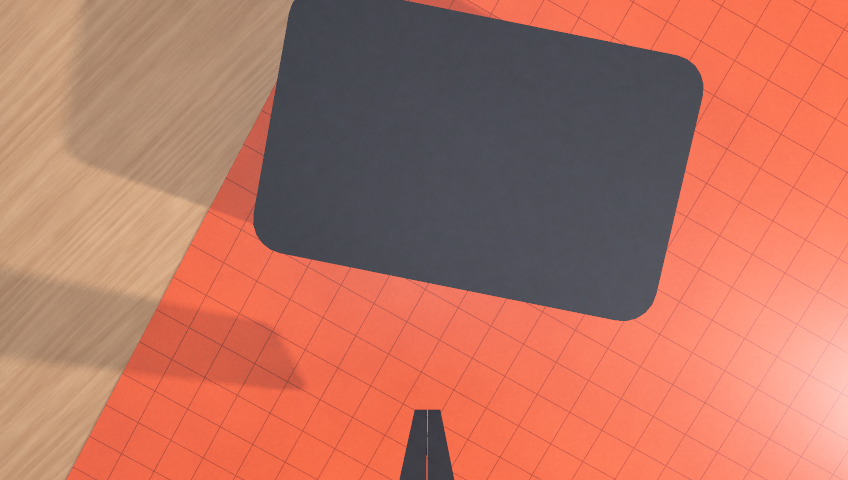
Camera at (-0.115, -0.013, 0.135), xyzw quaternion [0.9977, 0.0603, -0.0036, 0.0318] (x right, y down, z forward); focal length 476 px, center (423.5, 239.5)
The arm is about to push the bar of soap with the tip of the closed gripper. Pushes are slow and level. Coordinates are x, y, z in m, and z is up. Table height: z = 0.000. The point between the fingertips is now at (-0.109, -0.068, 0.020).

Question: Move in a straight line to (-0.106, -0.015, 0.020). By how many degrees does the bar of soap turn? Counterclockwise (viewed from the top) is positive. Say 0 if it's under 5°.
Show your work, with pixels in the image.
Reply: The push goes from (427, 433) to (463, 223).
In the image, it goes mostly up.
The center of mass is at (469, 162). Projected to the push's height, it's at (472, 159).
The push's line passes through the center of mass.
Pushing up, through the center of mass, slides it with almost no turn.
Answer: 0
